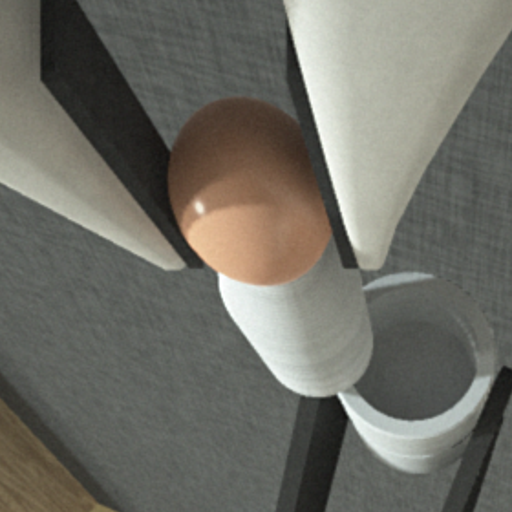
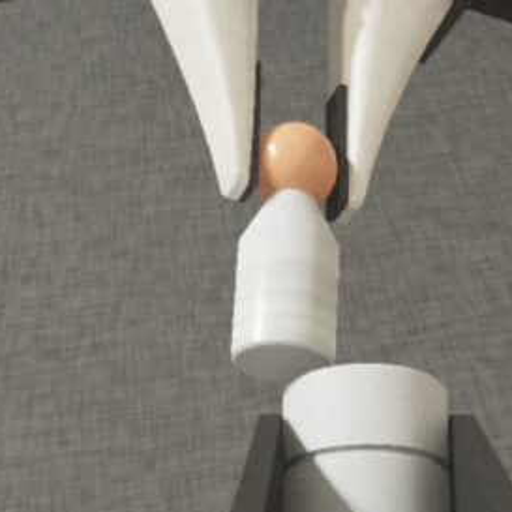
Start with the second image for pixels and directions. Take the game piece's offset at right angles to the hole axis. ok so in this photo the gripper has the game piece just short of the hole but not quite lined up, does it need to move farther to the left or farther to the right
farther to the right

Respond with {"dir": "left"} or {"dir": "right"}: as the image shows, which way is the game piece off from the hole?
{"dir": "left"}

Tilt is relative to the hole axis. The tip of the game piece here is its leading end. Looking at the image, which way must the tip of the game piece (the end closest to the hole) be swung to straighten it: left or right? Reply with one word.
right

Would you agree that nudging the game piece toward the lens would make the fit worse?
Yes

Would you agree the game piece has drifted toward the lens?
Yes
